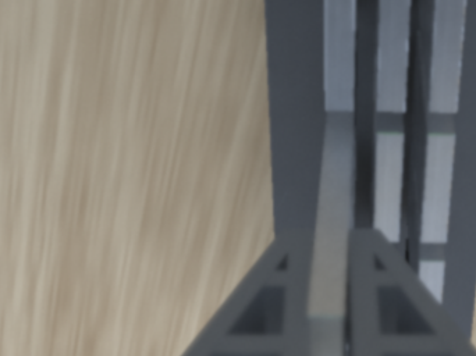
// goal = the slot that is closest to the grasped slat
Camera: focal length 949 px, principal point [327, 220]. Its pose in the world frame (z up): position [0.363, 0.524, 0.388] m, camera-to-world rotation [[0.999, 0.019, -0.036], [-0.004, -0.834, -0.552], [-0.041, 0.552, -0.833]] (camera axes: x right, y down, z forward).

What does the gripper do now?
It's lined up and straight, so slide it straight in.
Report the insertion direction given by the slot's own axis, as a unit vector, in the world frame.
[0.00, 0.00, -1.00]
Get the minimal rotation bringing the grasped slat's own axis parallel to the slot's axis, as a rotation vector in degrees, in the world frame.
[0, 0, 0]
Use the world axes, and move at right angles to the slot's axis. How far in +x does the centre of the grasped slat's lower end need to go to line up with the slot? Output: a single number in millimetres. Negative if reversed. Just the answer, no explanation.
0.0
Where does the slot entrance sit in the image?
[345, 78]
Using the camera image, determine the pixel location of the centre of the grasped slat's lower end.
[343, 119]
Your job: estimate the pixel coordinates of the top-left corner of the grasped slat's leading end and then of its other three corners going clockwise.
[331, 67], [355, 67], [353, 168], [331, 168]
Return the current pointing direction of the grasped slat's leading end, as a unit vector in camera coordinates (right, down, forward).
[0.04, -0.55, 0.84]
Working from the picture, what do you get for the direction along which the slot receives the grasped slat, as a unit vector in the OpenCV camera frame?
[0.04, -0.55, 0.83]
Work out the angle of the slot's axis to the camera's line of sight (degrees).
25
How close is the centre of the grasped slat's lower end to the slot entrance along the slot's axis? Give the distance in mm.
18.6 mm
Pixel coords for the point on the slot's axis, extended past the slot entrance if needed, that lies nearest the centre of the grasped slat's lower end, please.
[342, 119]
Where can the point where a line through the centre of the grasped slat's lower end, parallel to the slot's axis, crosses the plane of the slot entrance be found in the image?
[345, 78]
